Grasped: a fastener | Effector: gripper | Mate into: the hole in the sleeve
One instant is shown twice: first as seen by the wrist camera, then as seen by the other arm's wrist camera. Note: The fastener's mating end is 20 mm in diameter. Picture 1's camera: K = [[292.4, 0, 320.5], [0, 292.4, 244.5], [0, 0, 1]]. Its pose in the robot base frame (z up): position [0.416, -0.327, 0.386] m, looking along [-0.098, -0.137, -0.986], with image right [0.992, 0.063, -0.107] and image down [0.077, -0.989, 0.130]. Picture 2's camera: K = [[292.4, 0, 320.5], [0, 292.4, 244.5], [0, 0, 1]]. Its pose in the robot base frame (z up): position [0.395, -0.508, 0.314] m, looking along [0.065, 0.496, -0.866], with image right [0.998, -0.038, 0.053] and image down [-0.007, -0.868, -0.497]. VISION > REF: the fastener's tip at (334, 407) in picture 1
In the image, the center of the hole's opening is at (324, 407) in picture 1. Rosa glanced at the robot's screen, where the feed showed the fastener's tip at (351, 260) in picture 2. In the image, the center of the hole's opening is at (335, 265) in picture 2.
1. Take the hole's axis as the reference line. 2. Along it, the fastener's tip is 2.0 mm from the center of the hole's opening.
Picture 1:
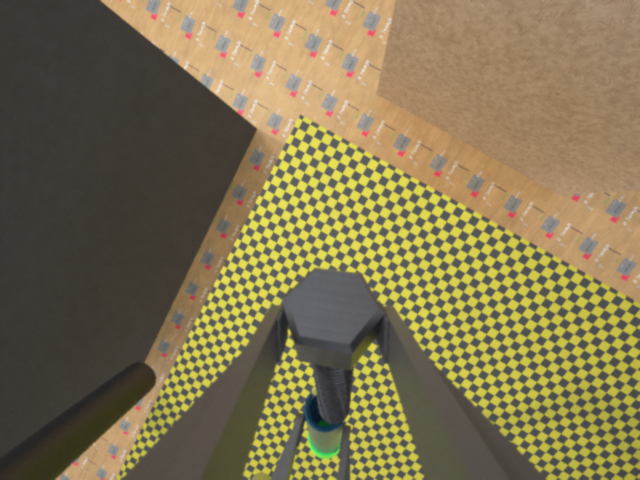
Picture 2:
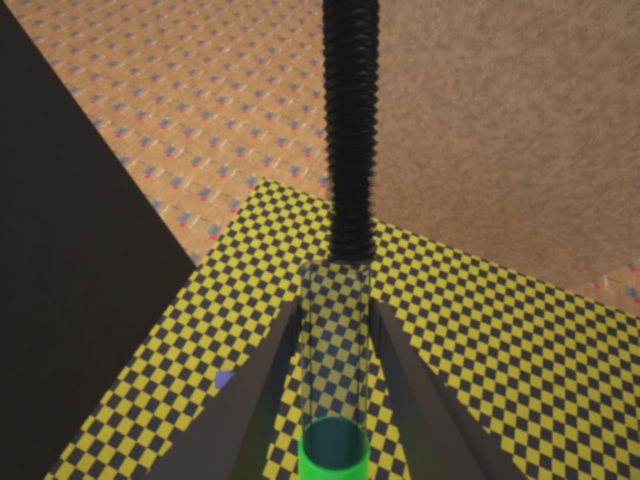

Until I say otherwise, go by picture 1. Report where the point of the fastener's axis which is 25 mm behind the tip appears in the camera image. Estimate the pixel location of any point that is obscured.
(334, 395)
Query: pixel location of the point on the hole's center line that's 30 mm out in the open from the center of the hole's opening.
(324, 393)
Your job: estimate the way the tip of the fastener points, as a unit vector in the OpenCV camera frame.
[0.04, 0.69, 0.72]
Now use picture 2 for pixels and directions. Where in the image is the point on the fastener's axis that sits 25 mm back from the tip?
(351, 195)
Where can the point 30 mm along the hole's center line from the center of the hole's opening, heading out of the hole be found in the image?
(336, 187)
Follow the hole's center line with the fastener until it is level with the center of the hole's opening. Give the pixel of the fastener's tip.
(351, 265)
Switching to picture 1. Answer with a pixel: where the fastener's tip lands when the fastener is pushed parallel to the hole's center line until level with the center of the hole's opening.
(334, 408)
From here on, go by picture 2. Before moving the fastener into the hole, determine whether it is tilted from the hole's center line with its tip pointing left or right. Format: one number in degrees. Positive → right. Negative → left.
1.3
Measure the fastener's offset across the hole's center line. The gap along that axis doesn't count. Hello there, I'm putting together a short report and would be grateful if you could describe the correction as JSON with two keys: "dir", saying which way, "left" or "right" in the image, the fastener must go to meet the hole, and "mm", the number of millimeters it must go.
{"dir": "left", "mm": 6.1}
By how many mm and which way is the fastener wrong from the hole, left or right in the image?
6.1 mm right
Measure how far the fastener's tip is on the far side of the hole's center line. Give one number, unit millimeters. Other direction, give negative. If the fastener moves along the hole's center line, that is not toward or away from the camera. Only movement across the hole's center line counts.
1.2
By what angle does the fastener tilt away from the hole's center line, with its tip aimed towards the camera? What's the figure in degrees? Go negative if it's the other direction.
-0.3
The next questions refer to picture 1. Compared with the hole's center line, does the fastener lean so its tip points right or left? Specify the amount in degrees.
1.3° right
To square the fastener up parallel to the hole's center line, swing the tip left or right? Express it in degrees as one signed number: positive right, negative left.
-1.3
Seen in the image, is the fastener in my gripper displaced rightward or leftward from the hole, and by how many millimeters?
Rightward, 6.2 mm
